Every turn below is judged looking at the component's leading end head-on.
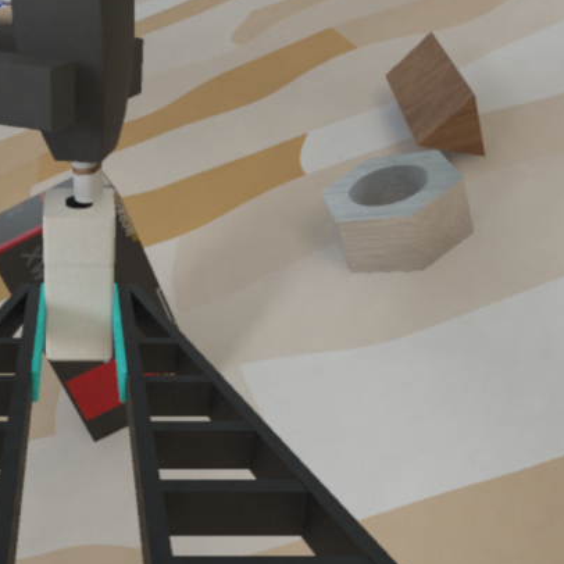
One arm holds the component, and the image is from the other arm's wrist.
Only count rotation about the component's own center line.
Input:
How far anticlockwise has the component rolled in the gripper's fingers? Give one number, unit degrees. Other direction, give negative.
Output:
-9.6
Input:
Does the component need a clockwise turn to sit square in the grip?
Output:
No
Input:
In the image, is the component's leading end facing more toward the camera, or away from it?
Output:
Away
